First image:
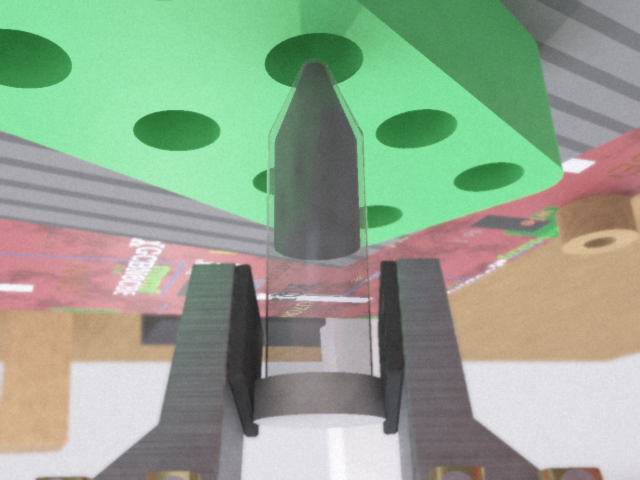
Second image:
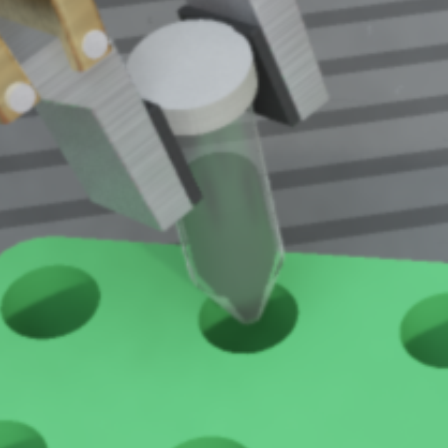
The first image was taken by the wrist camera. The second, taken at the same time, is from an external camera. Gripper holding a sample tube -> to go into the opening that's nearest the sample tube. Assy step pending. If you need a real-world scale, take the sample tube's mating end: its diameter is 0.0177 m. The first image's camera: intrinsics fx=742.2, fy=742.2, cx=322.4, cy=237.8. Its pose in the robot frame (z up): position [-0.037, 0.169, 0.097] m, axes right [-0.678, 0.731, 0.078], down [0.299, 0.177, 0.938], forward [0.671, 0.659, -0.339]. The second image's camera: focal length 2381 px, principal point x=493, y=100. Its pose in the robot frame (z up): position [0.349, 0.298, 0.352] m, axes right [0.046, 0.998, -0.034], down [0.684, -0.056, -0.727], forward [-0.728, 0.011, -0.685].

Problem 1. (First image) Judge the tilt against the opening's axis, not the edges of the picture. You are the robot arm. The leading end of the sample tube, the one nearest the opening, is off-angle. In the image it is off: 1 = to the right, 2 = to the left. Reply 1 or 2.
1

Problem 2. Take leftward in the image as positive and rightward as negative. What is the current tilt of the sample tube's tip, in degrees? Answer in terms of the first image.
-4°
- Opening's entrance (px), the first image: x=314, y=62
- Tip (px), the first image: x=314, y=64
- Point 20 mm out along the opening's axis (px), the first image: x=322, y=156
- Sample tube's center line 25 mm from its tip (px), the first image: x=316, y=184
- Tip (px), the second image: x=249, y=315
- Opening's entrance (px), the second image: x=248, y=315
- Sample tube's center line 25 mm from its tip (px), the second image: x=228, y=227
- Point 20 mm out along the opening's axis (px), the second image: x=236, y=242
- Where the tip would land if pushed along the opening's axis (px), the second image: x=249, y=316
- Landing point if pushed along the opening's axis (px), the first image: x=314, y=63

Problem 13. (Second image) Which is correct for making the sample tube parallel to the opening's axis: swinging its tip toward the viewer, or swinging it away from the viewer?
Toward

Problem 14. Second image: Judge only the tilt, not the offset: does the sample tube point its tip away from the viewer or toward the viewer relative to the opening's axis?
Away
